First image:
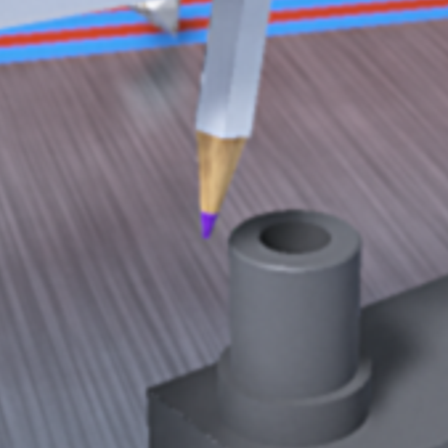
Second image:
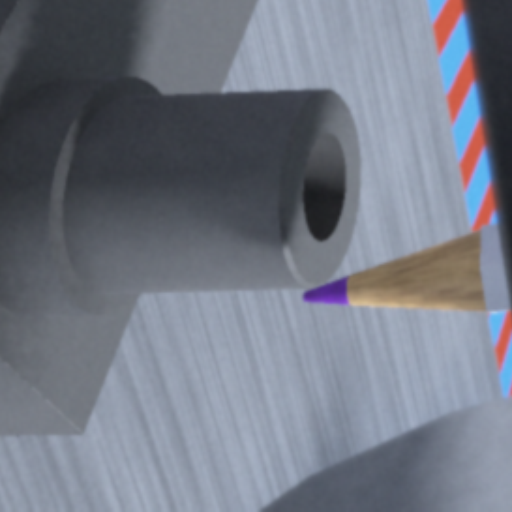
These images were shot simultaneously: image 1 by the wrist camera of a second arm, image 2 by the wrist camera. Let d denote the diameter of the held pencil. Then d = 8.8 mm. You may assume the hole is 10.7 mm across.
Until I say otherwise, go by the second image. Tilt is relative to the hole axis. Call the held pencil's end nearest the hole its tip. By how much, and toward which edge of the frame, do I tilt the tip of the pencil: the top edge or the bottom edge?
7° toward the top edge
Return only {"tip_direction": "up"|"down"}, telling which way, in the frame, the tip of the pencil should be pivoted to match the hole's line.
{"tip_direction": "up"}
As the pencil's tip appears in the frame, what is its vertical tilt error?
Tip tilted down
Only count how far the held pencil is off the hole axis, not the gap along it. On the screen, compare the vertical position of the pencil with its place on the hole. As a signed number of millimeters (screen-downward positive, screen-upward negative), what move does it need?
-10 mm
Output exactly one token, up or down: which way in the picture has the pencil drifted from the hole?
down
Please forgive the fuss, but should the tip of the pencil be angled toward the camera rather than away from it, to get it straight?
No
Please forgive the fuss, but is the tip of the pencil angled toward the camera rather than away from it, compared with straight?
Yes
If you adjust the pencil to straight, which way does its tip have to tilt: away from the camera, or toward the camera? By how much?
Away from the camera, 7 degrees
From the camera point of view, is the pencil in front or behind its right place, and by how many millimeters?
In front, 10 mm
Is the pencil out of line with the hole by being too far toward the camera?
Yes
